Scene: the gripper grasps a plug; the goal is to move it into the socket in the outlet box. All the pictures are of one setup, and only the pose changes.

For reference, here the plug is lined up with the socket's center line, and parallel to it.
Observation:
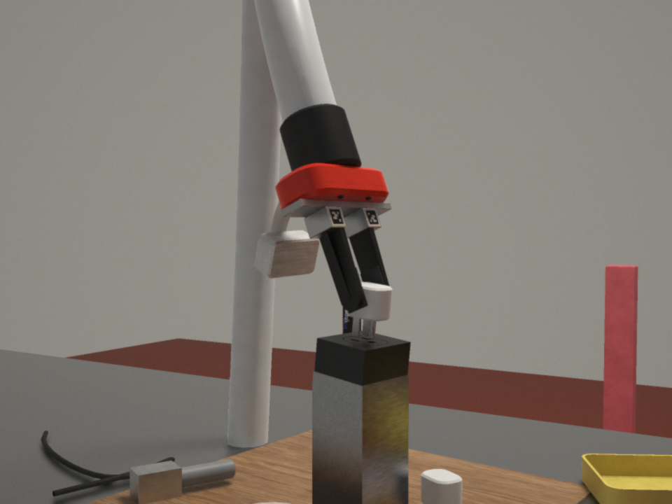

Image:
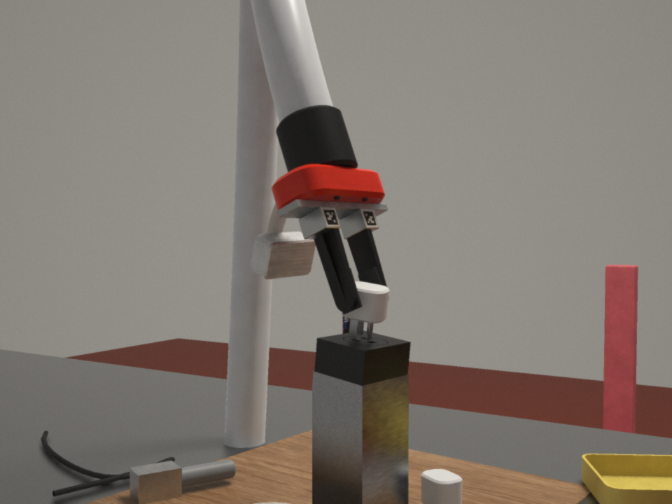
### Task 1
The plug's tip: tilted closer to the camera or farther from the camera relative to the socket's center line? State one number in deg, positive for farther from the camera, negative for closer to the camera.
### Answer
+5
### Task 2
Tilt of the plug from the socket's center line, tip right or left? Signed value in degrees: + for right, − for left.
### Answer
-1
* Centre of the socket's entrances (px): [365, 340]

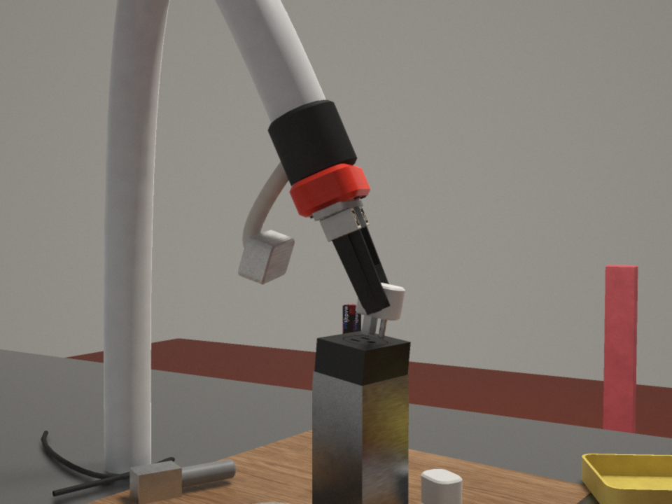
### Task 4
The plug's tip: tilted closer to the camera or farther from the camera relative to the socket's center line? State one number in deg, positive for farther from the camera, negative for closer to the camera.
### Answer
-3
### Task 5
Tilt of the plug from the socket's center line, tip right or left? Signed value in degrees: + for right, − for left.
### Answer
-5
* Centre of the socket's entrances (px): [365, 340]

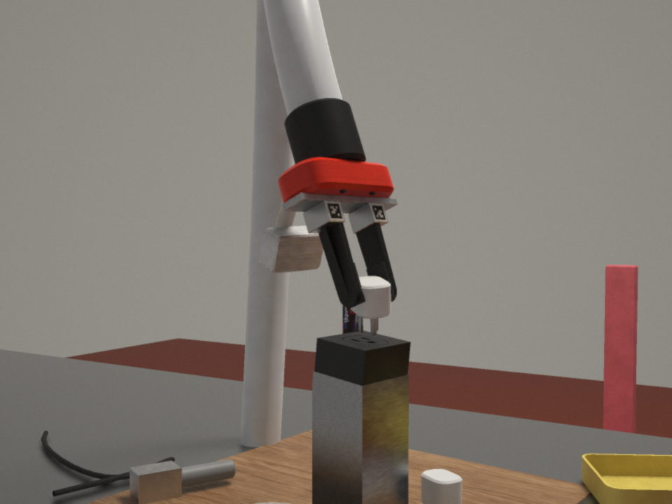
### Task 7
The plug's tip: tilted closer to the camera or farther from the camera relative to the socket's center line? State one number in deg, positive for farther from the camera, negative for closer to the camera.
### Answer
+7
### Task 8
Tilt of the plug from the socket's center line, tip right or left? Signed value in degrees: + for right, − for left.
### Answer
+5
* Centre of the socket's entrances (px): [365, 340]
